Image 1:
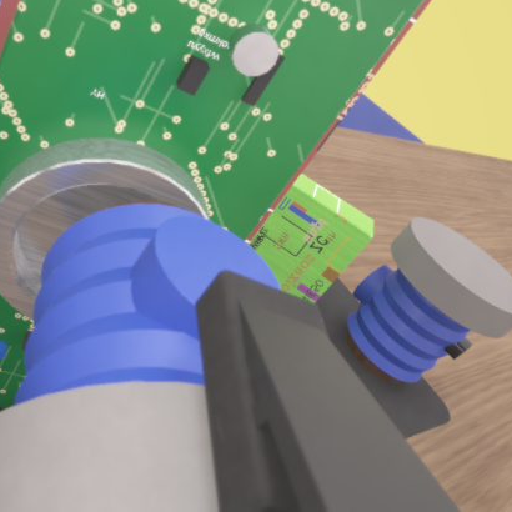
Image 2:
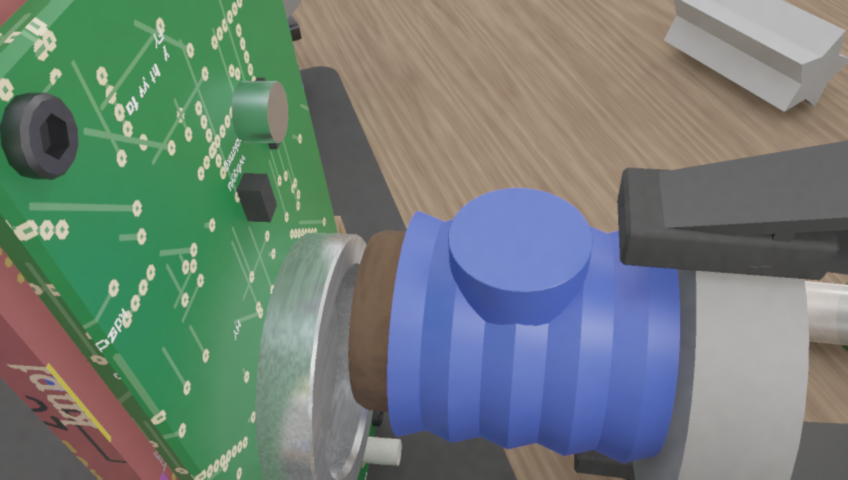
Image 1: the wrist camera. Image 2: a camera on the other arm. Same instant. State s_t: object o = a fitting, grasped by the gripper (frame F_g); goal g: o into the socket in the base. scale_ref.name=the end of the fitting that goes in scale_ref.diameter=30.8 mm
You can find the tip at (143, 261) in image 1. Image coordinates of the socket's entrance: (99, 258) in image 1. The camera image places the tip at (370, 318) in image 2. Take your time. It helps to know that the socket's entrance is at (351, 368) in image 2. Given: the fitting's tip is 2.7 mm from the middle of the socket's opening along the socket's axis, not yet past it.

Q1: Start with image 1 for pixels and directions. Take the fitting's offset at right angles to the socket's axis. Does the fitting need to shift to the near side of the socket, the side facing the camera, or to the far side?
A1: far
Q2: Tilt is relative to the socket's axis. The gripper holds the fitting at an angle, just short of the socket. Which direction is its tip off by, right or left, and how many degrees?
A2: Right, 2 degrees
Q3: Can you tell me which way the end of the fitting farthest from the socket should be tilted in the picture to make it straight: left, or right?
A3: Right
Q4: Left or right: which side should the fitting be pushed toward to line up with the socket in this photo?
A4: left
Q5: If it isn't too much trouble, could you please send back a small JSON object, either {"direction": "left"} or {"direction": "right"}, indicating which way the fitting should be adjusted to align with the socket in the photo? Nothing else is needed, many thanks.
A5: {"direction": "left"}
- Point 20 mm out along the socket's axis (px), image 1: (97, 337)
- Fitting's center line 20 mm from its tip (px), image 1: (144, 342)
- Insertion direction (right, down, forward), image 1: [-0.04, -0.55, 0.84]
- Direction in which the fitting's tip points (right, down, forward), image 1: [0.00, -0.55, 0.84]
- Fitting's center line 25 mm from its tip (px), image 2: (516, 331)
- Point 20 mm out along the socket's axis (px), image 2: (467, 376)
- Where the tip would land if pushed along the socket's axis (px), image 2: (355, 317)
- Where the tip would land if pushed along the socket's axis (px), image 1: (143, 251)
